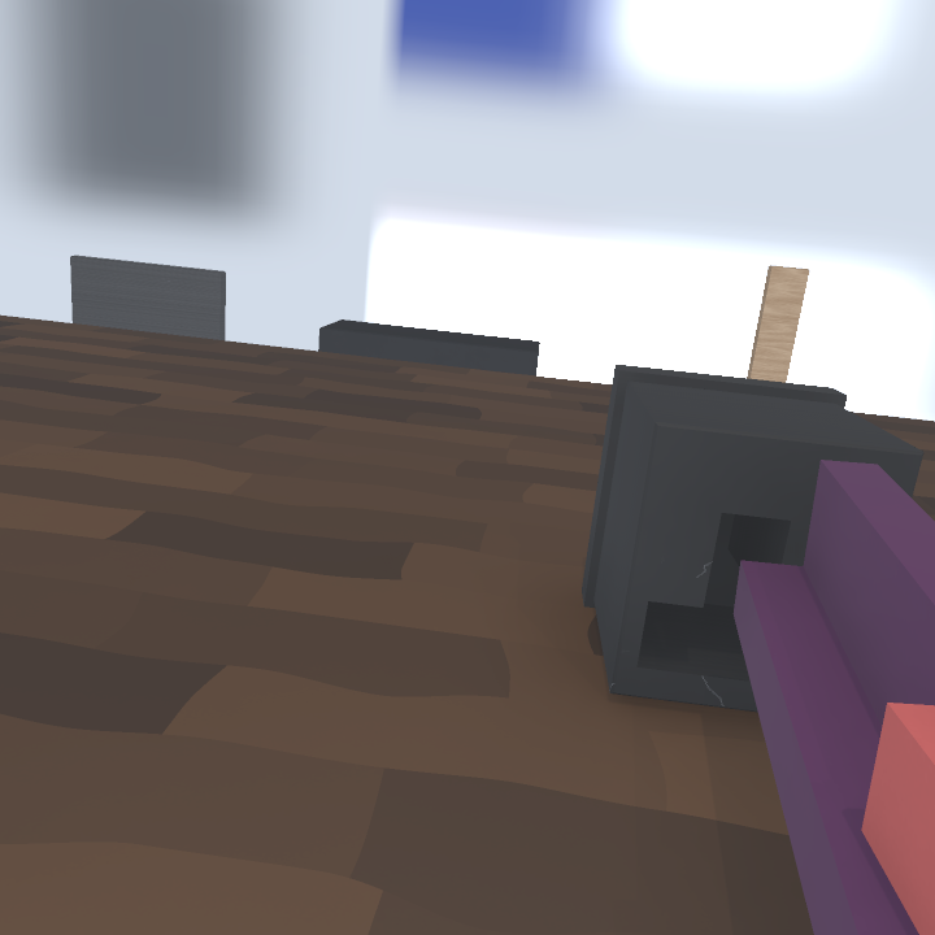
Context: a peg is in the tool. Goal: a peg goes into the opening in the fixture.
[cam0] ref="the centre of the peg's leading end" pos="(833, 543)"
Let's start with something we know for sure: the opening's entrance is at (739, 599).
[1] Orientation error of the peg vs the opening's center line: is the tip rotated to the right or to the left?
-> Right

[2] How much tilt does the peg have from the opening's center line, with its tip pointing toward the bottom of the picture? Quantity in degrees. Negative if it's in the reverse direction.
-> -1

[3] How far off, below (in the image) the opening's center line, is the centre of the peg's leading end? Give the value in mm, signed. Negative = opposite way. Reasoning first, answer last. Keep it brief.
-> Tip at (833, 543), opening at (739, 599)
Gap along the axis ≈ 12.4 mm
Pushed straight in, it lands at (814, 524)
Its miss has a component of 77.8 px toward the top of the picture
Scale that way ≈ 3.92 px/mm
Offset = 77.8 / 3.92 = 19.8 mm
So: -19.8

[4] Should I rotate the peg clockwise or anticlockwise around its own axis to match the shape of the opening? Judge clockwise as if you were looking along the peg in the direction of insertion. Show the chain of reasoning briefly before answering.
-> Across its tip, its midline runs from (748, 535) to (920, 551)
Matched to the opening, that would run from (749, 530) to (919, 556)
So it's rolled about 4° anticlockwise
So: Clockwise

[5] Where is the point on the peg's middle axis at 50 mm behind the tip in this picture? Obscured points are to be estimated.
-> (903, 656)

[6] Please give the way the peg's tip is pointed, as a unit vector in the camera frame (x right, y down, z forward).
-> [0.19, -0.28, 0.94]

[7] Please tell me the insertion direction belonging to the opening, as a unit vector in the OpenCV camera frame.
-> [0.08, -0.27, 0.96]

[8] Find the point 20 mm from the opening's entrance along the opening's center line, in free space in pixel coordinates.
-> (761, 638)
